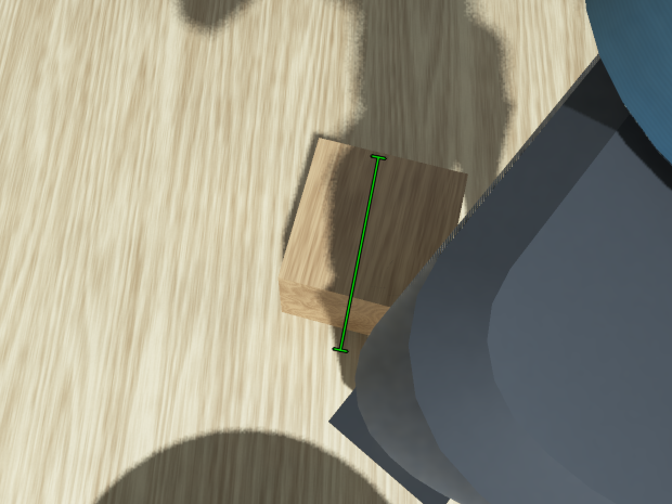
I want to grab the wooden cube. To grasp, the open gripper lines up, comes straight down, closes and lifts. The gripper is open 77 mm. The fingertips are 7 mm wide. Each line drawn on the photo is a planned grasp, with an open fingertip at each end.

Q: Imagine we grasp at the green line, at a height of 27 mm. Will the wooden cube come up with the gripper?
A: Yes
